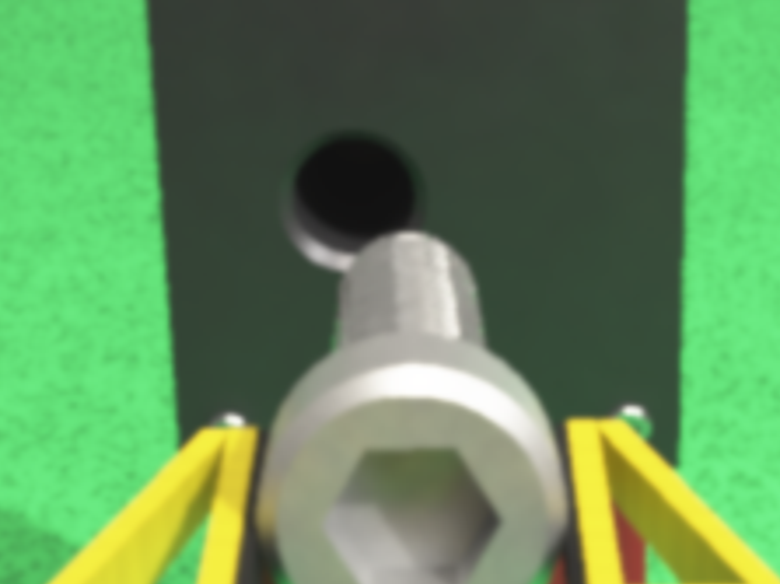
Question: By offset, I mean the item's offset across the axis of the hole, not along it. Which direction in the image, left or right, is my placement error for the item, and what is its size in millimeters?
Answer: Right, 5.7 mm
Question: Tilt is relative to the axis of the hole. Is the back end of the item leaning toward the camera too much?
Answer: Yes
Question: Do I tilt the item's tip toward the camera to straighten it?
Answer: Yes.
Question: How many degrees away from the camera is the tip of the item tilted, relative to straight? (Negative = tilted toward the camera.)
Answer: 8°
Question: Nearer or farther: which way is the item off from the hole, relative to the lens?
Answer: Nearer
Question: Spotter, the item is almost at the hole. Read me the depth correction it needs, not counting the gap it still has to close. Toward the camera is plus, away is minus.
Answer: -0.9 mm
